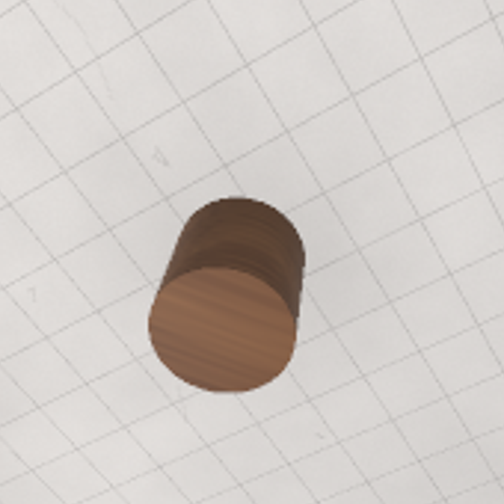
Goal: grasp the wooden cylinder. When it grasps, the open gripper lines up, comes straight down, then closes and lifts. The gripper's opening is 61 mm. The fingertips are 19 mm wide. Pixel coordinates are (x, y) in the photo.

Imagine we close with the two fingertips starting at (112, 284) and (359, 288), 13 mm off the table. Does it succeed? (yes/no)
yes
